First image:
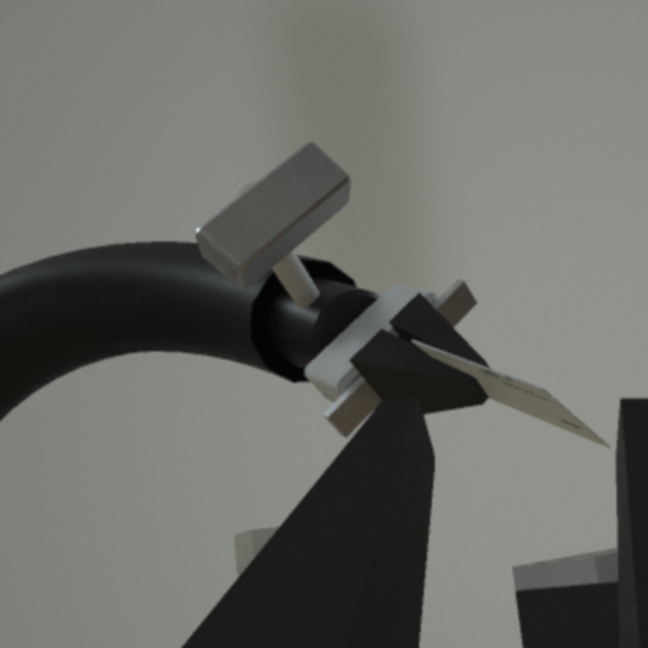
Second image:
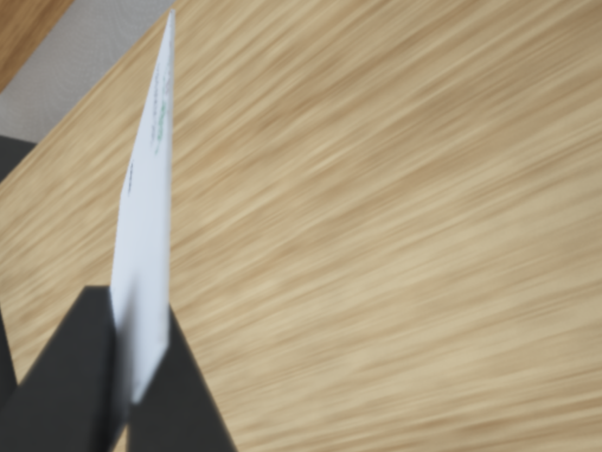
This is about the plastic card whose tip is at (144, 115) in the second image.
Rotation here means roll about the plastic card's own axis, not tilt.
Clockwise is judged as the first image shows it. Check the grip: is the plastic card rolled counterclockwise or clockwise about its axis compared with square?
counterclockwise

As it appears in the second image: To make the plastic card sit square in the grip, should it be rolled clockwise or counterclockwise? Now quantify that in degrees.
counterclockwise, 15°

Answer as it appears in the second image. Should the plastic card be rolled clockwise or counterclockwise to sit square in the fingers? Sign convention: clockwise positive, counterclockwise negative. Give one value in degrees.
-15

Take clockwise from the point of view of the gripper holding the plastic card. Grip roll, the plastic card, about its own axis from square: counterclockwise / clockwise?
clockwise
